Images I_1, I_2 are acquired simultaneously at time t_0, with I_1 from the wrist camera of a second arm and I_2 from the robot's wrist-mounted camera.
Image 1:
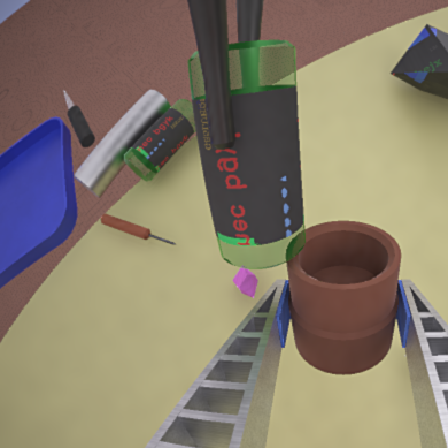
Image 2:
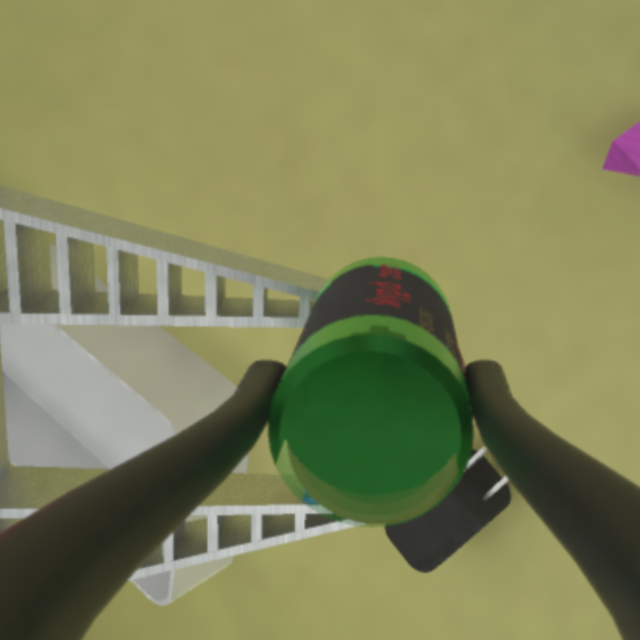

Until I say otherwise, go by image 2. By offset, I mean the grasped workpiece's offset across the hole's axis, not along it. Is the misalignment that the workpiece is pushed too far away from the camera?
No

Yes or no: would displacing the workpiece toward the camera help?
No

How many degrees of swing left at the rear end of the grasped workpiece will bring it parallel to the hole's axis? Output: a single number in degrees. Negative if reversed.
3

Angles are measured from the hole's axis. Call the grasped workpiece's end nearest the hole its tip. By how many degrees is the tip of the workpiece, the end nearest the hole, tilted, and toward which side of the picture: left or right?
3° to the left

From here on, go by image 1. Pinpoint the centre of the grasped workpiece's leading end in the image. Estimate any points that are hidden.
(263, 247)

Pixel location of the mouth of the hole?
(343, 250)

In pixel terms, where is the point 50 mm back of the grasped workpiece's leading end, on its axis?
(245, 103)

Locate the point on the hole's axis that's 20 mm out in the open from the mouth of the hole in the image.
(343, 198)

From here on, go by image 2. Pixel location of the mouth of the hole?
(374, 443)

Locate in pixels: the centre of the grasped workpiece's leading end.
(382, 324)

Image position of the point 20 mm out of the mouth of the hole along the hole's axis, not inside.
(365, 479)

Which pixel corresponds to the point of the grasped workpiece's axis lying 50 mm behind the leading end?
(374, 399)

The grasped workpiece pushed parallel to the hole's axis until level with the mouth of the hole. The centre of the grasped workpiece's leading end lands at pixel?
(382, 323)

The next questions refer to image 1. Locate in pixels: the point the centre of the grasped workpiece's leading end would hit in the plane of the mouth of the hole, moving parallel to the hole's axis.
(263, 249)

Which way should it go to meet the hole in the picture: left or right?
Right
